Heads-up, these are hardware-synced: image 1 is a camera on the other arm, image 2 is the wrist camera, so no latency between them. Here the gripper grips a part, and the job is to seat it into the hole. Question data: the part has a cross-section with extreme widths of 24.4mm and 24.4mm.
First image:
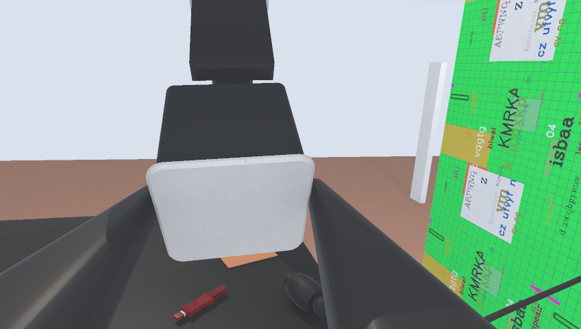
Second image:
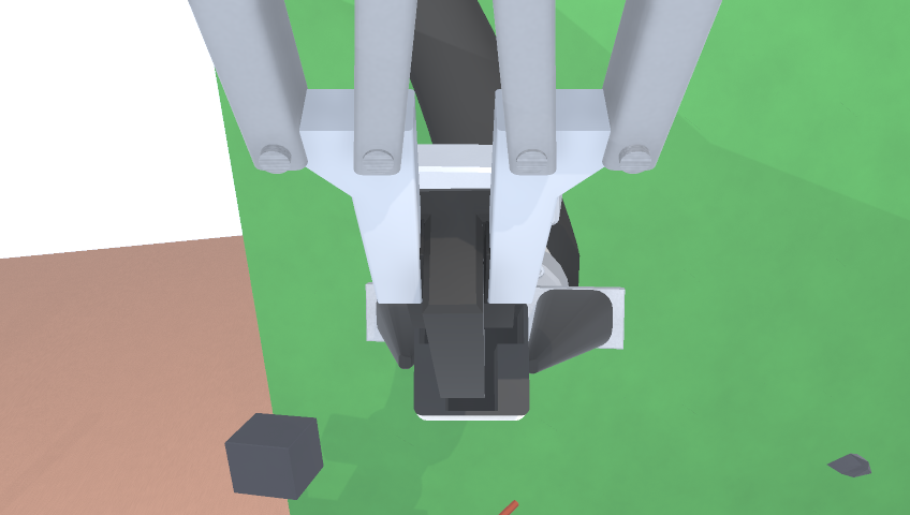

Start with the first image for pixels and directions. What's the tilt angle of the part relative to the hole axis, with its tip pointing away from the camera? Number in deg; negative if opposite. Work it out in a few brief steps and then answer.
Tip at (233, 95)
30 mm back along its center line: (230, 33)
If it were straight, that would be at (229, 50)
The difference has a component of 18.3 px closer to the camera
At about 2.61 px/mm, that's 18.3 / 2.61 = 7.0 mm
Its back end leans asin(7.0 / 30) = 13° that way, so its tip points farther from the camera
=> +13

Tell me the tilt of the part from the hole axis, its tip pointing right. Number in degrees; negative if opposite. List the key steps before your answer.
Tip at (233, 95)
30 mm back along its center line: (230, 33)
If it were straight, that would be at (229, 50)
The difference has a component of 2.5 px right
At about 2.76 px/mm, that's 2.5 / 2.76 = 0.9 mm
Its back end leans asin(0.9 / 30) = 2° that way, so its tip points left
=> -2

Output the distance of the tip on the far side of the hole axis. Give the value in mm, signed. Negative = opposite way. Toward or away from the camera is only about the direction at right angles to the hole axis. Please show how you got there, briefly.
Tip at (233, 95), hole at (229, 130)
Gap along the axis ≈ 17.1 mm
Pushed straight in, it lands at (237, 128)
Its miss has a component of 1.4 px closer to the camera
Scale that way ≈ 2.79 px/mm
Offset = 1.4 / 2.79 = 0.5 mm
=> -0.5

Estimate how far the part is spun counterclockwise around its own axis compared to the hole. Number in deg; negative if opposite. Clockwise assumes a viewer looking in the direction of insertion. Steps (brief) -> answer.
Across its tip, its midline runs from (198, 95) to (268, 94)
Matched to the hole, that would run from (198, 95) to (268, 94)
So it's rolled about 0°
=> 0
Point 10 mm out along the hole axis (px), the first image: (228, 110)
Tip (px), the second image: (463, 349)
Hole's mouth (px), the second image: (471, 357)
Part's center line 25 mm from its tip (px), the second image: (459, 313)
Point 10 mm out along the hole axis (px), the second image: (471, 354)
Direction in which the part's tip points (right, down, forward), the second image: [0.04, 0.42, 0.91]
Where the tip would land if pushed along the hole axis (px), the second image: (463, 354)

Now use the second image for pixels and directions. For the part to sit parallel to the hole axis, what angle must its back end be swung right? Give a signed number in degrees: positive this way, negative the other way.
+1
